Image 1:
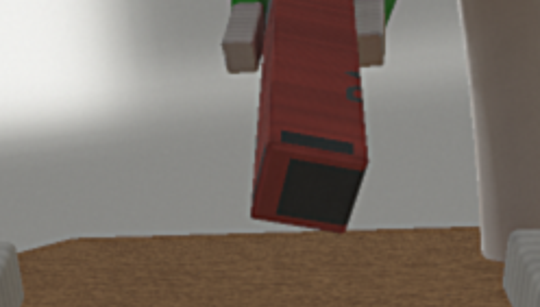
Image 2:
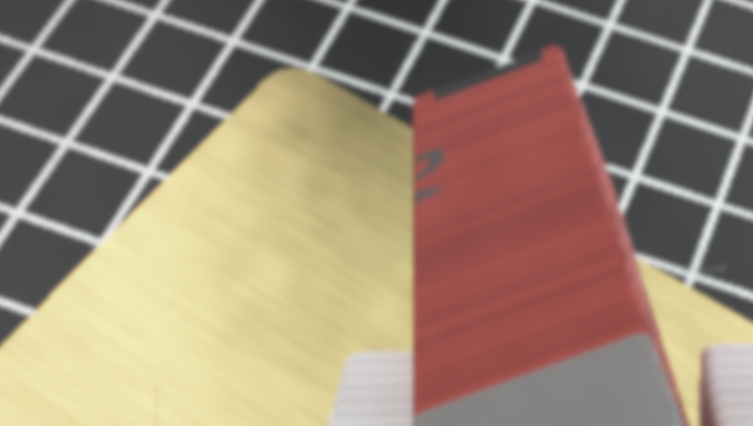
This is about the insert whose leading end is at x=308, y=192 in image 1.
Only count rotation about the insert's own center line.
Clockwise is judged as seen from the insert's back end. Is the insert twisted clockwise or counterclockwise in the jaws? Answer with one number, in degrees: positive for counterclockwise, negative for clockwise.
18.7
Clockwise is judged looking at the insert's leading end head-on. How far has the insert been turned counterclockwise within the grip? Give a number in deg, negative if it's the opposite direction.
-18.7
